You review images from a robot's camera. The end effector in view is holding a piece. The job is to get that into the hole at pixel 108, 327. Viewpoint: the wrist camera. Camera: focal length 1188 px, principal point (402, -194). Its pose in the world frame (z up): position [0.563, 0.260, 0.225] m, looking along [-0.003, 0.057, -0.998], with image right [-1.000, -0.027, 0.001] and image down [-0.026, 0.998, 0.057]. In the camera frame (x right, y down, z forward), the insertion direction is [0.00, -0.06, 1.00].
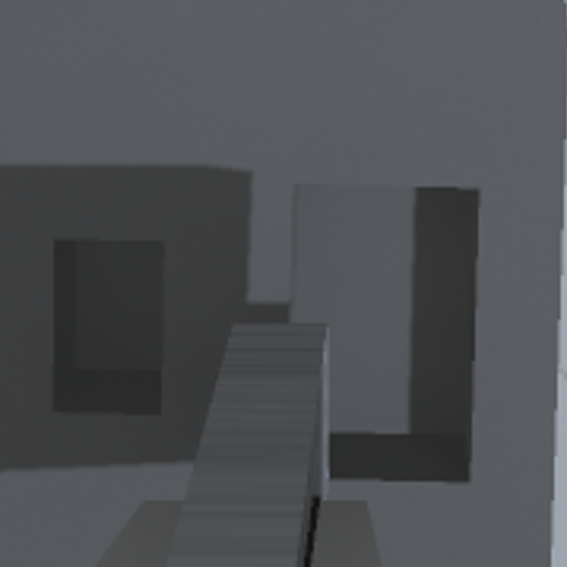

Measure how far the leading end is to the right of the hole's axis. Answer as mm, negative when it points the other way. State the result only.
16.6
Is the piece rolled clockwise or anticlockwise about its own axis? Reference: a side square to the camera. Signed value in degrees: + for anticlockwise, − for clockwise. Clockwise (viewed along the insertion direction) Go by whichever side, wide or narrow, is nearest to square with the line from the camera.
10
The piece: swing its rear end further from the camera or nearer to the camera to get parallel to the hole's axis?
Nearer
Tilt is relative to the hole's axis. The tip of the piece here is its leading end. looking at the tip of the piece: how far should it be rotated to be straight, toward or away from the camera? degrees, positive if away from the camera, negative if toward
+2°
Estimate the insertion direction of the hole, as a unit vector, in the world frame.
[0.00, 0.00, -1.00]
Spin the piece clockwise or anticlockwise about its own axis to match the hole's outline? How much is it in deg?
2° clockwise
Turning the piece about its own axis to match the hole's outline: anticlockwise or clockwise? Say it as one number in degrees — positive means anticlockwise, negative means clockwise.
-2
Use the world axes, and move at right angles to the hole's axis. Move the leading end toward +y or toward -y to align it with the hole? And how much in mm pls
4.5 mm -y
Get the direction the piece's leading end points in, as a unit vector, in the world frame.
[-0.01, -0.04, -1.00]
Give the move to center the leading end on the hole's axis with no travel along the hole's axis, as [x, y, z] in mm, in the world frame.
[16.0, -4.5, 0.0]
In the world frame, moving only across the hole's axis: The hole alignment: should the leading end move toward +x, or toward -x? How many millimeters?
16.0 mm +x
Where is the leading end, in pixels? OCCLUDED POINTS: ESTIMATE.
(282, 394)
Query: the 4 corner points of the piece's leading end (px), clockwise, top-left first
(246, 327), (317, 327), (318, 461), (247, 461)
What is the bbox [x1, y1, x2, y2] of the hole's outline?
[52, 238, 164, 415]
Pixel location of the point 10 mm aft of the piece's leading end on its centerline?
(269, 468)
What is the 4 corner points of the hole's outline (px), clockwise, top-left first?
(54, 238), (164, 241), (161, 415), (52, 412)
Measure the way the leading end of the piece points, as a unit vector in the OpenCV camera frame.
[0.01, -0.10, 1.00]
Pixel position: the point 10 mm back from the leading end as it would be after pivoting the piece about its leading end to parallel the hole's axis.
(270, 463)
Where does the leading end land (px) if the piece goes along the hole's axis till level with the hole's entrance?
(285, 380)
